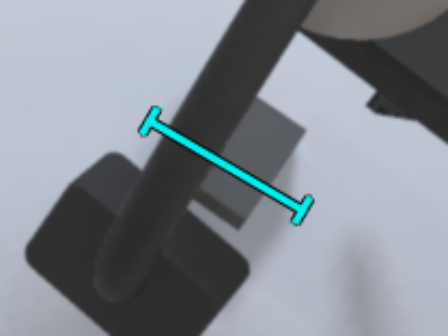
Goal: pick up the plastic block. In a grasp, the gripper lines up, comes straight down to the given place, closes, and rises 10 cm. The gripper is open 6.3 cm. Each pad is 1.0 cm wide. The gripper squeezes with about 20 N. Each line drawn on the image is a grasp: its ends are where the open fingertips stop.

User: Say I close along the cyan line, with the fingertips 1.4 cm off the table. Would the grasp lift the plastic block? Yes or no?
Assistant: Yes
